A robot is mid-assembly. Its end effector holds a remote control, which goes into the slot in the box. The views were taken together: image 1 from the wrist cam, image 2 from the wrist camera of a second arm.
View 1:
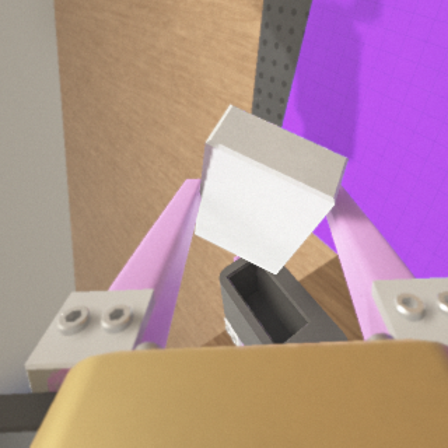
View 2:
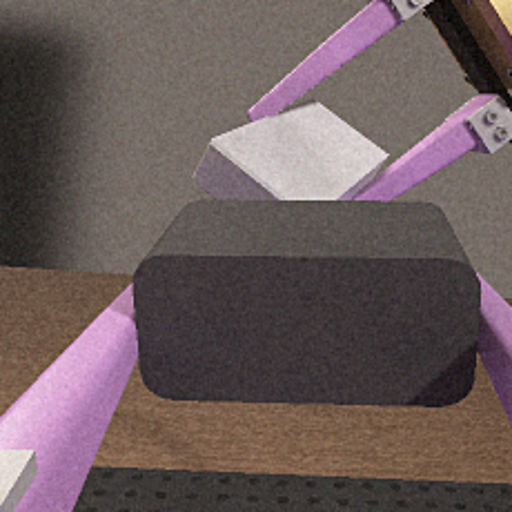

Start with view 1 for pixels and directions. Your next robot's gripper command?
Tilt the remote control's tail end 10 degrees left and 20 degrees to the far side, pivoting on its tip. Turn it 32 degrees clockwise, as seen from its tail end. Move the remote control 0.010 m right and 0.010 m to the near side. Then guide it straight in.
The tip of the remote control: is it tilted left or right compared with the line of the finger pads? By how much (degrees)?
Left, 11 degrees
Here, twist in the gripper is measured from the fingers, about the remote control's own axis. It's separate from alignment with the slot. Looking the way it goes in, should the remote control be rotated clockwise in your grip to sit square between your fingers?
No
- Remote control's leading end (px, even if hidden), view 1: (242, 238)
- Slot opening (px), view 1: (266, 297)
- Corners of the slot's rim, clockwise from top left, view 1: (228, 276), (256, 258), (308, 321), (278, 346)
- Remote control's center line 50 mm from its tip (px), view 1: (261, 192)
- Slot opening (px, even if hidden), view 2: (282, 252)
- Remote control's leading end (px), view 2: (247, 199)
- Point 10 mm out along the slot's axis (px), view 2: (286, 237)
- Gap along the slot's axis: 0.034 m
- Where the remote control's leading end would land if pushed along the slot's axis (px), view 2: (227, 241)
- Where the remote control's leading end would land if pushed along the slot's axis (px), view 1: (245, 280)
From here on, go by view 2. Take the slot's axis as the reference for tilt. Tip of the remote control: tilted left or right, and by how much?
Left by 21°
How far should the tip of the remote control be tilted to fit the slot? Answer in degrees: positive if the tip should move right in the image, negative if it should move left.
+21°
